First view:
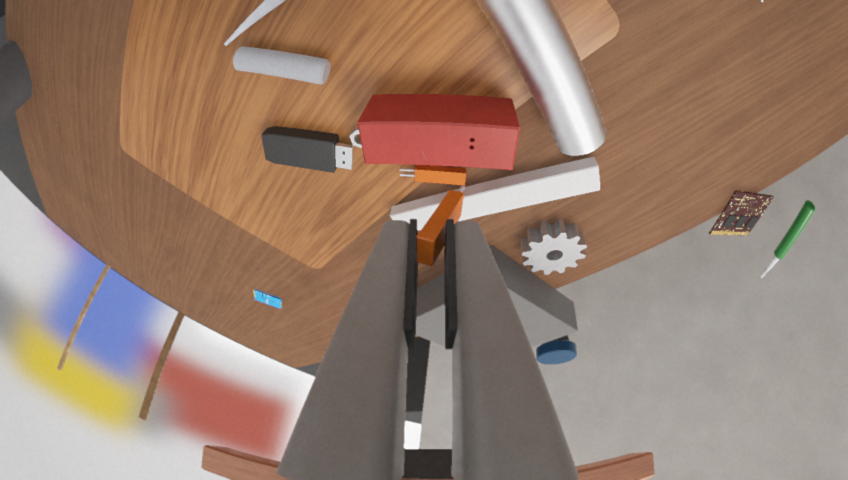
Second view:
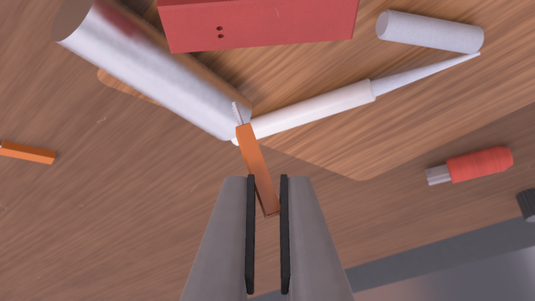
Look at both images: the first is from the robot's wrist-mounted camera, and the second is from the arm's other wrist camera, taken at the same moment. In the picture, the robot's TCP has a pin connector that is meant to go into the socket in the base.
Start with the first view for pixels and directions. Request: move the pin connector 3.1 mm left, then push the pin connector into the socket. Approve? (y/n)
No. That move goes the wrong way. Tilt the pin connector's back end 14° right and 16° to the far side, pivoting on its leading end. Move the pin connector 3.1 mm right. Then slide it straight in.
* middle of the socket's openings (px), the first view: (471, 143)
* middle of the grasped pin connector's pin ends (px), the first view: (462, 191)
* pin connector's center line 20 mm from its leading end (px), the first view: (443, 221)
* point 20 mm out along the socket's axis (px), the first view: (472, 174)
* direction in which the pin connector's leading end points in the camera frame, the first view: [0.36, -0.54, 0.76]
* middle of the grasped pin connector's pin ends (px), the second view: (233, 104)
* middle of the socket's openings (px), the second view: (220, 32)
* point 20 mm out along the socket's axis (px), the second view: (222, 80)
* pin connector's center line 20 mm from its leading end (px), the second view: (256, 166)
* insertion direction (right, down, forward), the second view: [-0.08, -0.86, 0.50]
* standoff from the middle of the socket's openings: 29.5 mm
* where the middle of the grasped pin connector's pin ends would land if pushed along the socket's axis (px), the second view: (229, 32)
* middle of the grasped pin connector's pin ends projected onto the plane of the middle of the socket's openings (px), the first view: (463, 142)
